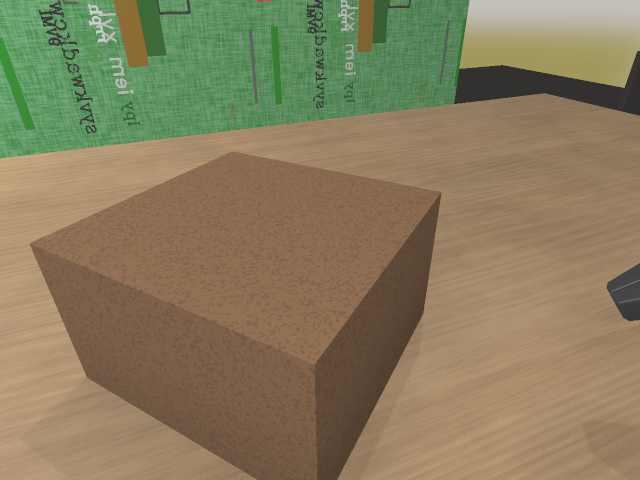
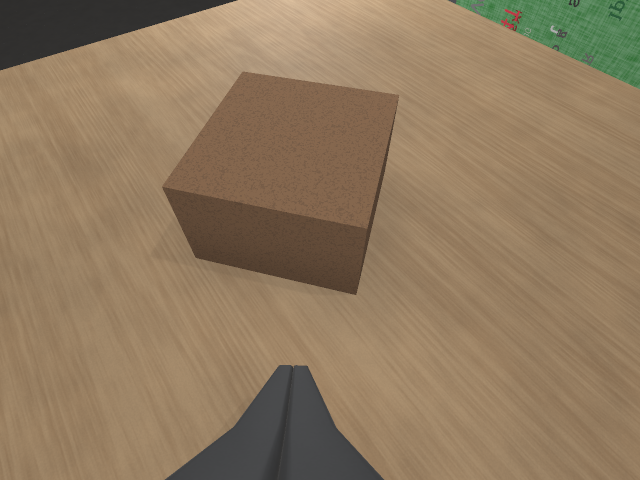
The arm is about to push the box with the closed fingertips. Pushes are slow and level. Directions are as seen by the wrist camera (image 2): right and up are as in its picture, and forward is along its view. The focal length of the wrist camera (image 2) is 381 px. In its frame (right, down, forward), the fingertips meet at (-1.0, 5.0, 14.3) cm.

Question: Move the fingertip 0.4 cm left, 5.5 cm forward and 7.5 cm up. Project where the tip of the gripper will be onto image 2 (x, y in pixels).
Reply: (293, 190)

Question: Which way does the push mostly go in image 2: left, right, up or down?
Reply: up

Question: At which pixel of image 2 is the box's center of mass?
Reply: (296, 177)

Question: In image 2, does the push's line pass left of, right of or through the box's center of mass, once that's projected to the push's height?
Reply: Through it

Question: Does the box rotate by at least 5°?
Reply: No.
